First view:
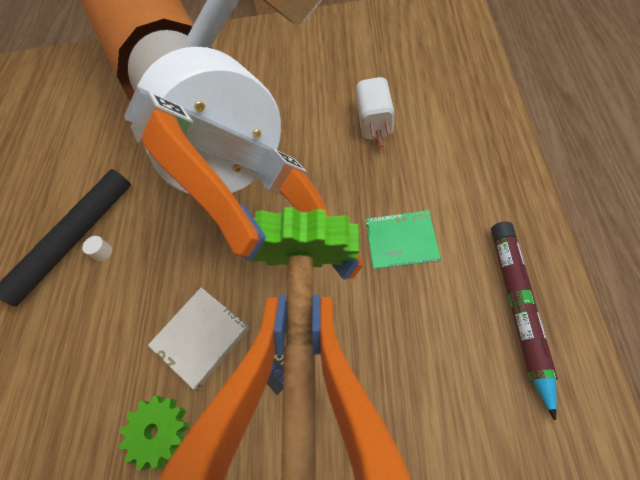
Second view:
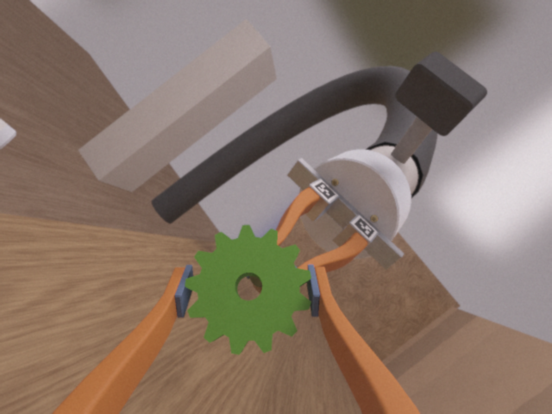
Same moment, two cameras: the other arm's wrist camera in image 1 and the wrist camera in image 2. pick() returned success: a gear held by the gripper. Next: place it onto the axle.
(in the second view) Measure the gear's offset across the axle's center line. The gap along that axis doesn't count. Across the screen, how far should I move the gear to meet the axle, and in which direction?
3.8 mm to the right
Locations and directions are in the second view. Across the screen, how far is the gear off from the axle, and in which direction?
3.8 mm to the left
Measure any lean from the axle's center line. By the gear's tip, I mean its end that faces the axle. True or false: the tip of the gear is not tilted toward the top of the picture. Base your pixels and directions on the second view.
True
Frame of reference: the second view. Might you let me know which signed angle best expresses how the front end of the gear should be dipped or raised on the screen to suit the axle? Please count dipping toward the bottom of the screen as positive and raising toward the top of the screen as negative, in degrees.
-2°
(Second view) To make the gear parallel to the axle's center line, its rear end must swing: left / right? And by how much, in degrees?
0°
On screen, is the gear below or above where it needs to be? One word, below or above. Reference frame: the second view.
below
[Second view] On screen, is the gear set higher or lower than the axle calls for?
lower
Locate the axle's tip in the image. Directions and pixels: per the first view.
(300, 259)
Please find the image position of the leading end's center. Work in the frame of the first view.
(298, 254)
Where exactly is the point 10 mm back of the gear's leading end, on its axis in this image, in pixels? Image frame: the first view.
(299, 228)
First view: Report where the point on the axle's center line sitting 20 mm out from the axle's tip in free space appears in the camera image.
(300, 205)
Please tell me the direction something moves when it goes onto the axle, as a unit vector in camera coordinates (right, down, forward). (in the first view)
[0.01, 0.95, -0.30]
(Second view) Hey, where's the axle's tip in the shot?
(261, 275)
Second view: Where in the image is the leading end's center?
(250, 288)
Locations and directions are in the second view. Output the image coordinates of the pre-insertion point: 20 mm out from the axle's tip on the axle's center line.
(258, 270)
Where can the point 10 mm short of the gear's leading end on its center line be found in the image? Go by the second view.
(248, 286)
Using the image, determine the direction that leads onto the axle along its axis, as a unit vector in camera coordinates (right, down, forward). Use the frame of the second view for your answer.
[0.00, 0.28, 0.96]
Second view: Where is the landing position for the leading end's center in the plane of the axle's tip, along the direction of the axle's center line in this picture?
(250, 289)
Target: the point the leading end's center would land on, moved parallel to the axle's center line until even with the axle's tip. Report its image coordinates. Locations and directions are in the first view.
(298, 263)
